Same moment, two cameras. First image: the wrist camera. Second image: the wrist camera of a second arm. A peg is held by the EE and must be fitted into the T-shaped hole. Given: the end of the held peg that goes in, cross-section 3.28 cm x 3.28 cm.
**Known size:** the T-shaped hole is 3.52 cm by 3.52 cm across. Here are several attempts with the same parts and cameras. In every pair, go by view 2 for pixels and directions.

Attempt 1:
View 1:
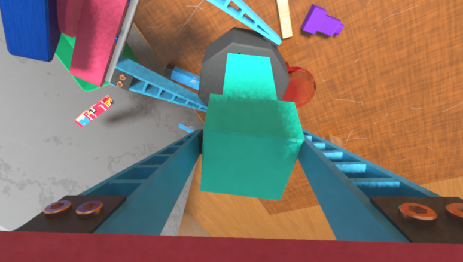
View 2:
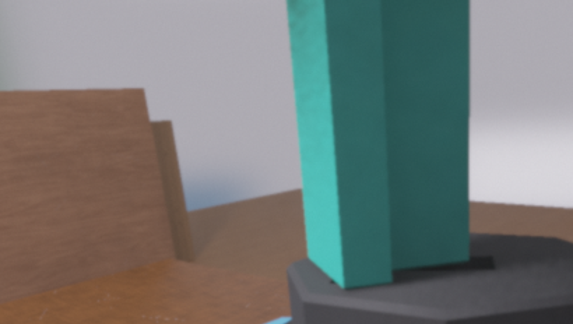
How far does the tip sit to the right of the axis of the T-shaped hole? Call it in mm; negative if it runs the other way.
-5.9
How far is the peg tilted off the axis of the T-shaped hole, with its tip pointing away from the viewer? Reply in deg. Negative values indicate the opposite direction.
0.0
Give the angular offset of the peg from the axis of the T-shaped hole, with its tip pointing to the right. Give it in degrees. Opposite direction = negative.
0.0

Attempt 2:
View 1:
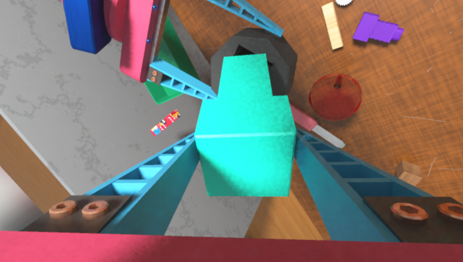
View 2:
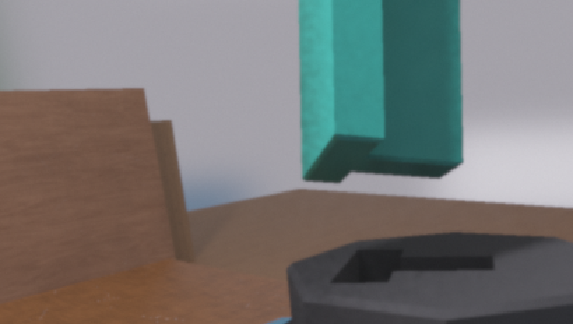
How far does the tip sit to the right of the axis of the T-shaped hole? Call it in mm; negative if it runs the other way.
-6.6
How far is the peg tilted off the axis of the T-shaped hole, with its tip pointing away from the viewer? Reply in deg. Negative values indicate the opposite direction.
-20.2
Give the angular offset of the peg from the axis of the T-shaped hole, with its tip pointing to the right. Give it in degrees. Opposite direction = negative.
-0.6

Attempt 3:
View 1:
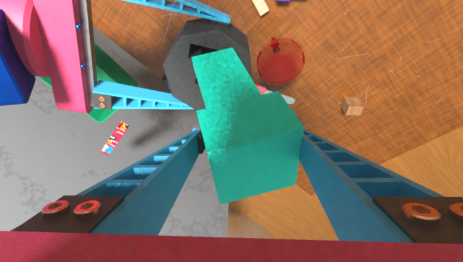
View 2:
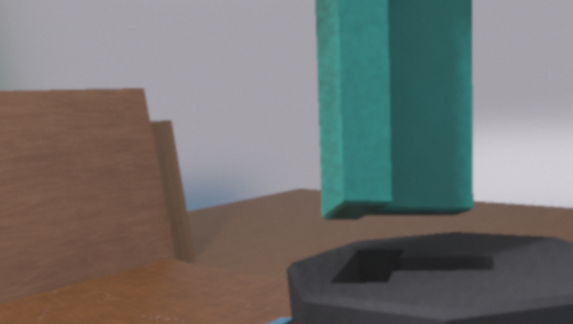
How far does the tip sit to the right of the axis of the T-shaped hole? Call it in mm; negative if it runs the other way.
-4.1
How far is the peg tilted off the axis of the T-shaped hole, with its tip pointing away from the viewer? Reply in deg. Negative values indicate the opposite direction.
-14.0
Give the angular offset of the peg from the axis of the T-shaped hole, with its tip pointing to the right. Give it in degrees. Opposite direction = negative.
-0.7

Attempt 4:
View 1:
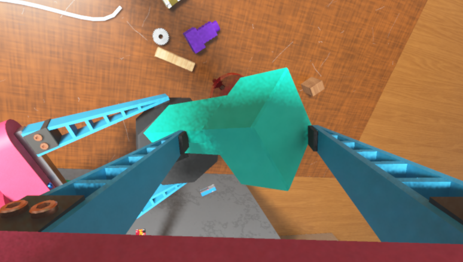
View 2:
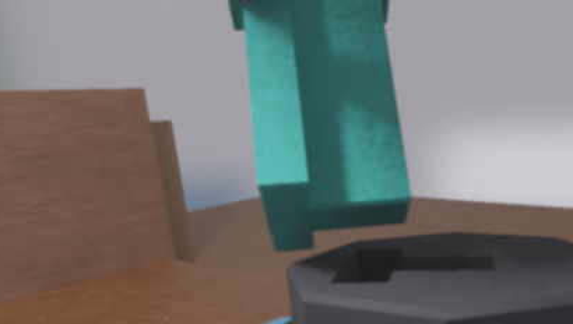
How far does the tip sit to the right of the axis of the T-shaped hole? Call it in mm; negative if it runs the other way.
-17.9
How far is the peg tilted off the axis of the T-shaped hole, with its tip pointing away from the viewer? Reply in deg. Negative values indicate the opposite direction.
-34.6
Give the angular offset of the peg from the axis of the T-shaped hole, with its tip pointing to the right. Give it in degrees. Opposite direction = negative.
4.8

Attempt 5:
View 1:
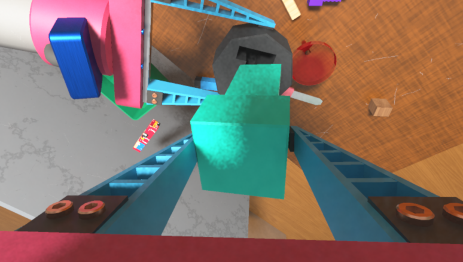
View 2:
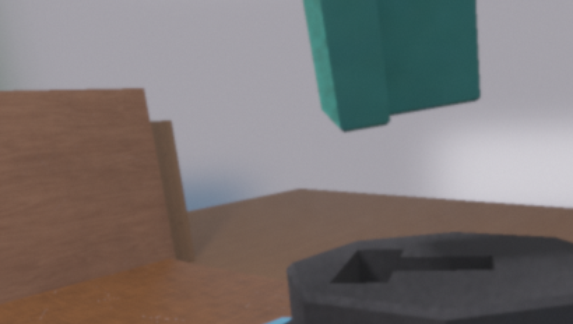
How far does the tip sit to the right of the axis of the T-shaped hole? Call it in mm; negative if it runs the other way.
-2.7
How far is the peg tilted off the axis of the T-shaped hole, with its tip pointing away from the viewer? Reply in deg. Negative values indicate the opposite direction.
9.7
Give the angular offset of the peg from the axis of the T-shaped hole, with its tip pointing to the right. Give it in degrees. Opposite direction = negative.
4.6
